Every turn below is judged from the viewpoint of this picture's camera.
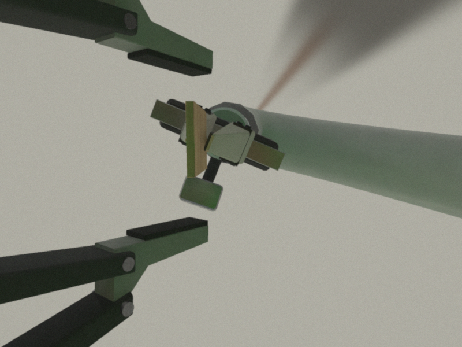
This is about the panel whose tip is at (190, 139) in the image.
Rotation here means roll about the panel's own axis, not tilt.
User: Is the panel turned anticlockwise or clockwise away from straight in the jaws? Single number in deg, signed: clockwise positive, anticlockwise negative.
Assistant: -23
